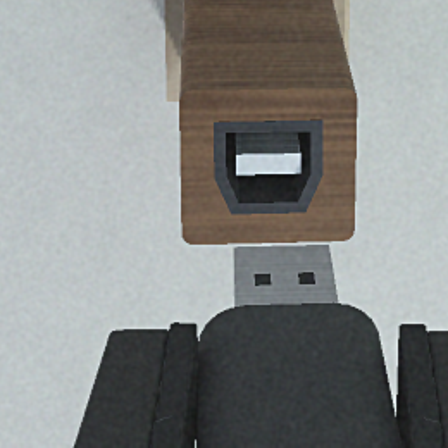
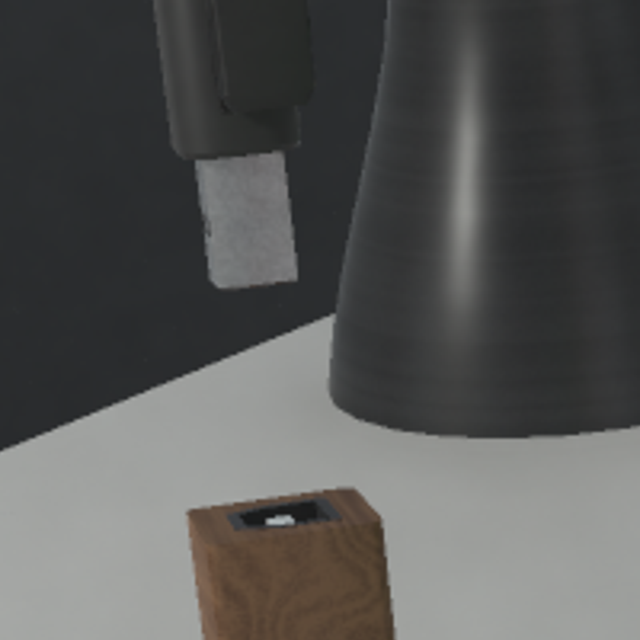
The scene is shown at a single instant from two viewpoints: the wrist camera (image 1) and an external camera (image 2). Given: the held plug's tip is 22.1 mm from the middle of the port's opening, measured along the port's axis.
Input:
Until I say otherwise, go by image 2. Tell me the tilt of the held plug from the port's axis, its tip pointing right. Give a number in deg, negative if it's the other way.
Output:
0
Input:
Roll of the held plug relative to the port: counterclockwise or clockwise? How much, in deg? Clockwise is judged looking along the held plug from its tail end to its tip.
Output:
0°
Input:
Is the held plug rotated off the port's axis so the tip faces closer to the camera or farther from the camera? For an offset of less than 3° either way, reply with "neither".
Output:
neither
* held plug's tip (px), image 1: (281, 282)
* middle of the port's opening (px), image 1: (268, 167)
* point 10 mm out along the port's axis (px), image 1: (272, 215)
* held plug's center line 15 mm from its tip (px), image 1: (290, 386)
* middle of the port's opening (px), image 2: (282, 515)
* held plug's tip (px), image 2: (253, 281)
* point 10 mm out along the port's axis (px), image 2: (269, 411)
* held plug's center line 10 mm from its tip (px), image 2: (239, 172)
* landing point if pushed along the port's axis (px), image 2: (282, 515)
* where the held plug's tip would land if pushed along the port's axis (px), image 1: (270, 168)
